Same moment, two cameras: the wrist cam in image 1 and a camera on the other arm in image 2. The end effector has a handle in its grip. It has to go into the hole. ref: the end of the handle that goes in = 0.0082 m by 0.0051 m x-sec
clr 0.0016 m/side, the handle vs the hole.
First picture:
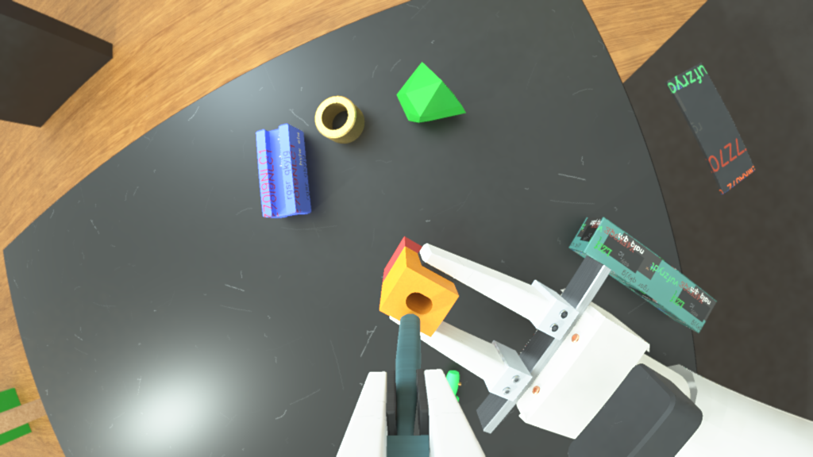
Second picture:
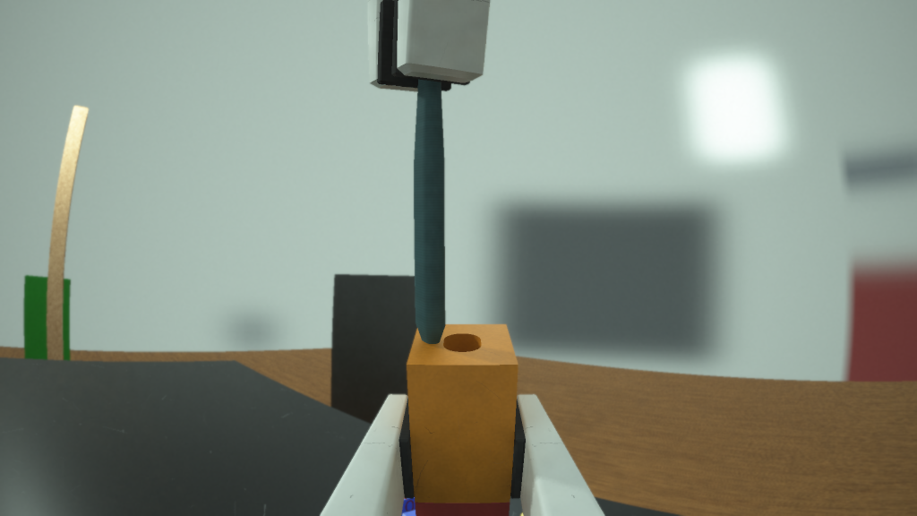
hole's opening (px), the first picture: [419, 303]
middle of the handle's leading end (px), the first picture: [410, 317]
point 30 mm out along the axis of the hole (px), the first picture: [423, 335]
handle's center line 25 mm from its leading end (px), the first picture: [409, 343]
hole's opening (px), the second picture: [462, 342]
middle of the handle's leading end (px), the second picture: [430, 340]
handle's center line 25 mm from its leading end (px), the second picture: [429, 228]
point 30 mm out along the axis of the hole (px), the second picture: [462, 206]
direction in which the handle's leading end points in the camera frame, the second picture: [0.00, 0.99, 0.12]
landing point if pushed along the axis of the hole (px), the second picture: [430, 342]
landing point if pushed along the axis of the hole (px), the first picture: [410, 316]

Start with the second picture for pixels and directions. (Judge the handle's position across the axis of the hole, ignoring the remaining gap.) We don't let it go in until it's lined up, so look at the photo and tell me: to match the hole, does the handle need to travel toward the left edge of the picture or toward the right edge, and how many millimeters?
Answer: Toward the right edge, 7.1 mm

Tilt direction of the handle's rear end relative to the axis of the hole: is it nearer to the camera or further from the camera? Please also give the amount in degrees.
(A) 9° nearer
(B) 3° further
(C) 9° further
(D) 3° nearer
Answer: B

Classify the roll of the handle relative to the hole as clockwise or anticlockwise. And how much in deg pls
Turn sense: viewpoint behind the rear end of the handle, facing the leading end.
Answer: 33° anticlockwise

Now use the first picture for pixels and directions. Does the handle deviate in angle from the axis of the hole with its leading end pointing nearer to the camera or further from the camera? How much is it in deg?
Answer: 2° further

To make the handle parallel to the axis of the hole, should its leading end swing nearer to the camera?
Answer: yes
